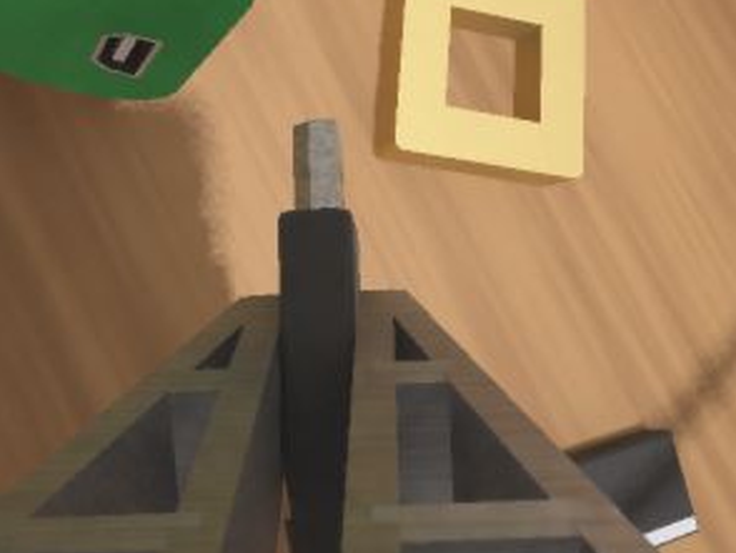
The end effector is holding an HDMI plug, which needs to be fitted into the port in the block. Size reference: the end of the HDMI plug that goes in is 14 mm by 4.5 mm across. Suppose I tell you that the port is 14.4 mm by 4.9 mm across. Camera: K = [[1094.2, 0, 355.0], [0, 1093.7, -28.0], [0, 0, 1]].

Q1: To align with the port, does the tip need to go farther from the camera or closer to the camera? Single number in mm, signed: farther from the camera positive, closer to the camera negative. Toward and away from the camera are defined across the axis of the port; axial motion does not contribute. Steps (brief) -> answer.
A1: Tip at (318, 133), port at (123, 54)
Gap along the axis ≈ 6.8 mm
Pushed straight in, it lands at (328, 72)
Its miss has a component of 22.2 px closer to the camera
Scale that way ≈ 2.67 px/mm
Offset = 22.2 / 2.67 = 8.3 mm
Answer: 8.3

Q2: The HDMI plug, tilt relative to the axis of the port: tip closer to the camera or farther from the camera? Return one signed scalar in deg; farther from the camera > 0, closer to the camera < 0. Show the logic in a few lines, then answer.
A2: If it were straight, the HDMI plug would be seen about 76° from end-on
It's seen about 78° from end-on
Its back end leans 78 - 76 = 2° farther from the camera, so its tip points closer to the camera
Answer: -2

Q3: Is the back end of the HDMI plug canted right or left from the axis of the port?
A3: Right

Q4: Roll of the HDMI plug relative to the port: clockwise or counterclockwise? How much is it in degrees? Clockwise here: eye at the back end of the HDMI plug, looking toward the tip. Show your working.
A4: Across its tip, its midline runs from (297, 134) to (339, 132)
Matched to the port, that would run from (297, 132) to (338, 134)
So it's rolled about 22° counterclockwise
Answer: Counterclockwise, 22°

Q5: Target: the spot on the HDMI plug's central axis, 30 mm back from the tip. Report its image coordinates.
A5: (326, 443)

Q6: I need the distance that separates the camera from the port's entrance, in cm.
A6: 12.6 cm

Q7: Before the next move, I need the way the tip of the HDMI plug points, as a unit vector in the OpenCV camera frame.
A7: [-0.04, -0.94, 0.35]

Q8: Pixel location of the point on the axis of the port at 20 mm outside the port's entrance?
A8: (79, 232)

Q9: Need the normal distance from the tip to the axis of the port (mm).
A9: 23.9 mm
